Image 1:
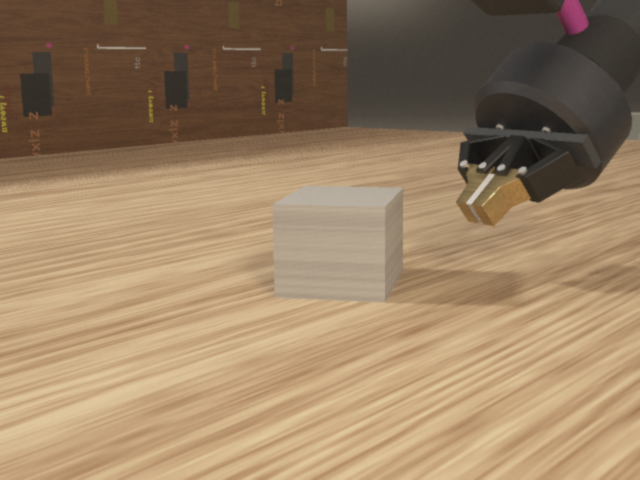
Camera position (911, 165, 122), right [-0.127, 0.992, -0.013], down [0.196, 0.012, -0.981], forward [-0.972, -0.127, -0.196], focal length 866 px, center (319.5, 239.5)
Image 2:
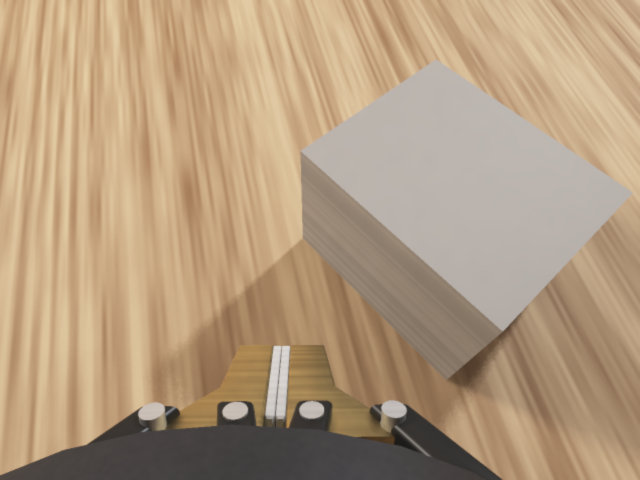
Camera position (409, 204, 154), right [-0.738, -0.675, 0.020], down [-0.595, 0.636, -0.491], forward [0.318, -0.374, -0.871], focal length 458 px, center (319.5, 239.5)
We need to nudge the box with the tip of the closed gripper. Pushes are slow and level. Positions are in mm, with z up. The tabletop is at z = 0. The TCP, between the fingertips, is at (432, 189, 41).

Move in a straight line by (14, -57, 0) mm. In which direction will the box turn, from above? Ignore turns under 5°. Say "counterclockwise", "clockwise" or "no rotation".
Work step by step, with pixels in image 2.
The push goes from (282, 373) to (382, 199).
In image 2, it goes mostly up.
The center of mass is at (441, 219). Projected to the push's height, it's at (454, 191).
The push's line passes left of the center of mass.
Pushing up, left of the center of mass, turns it clockwise.
Answer: clockwise
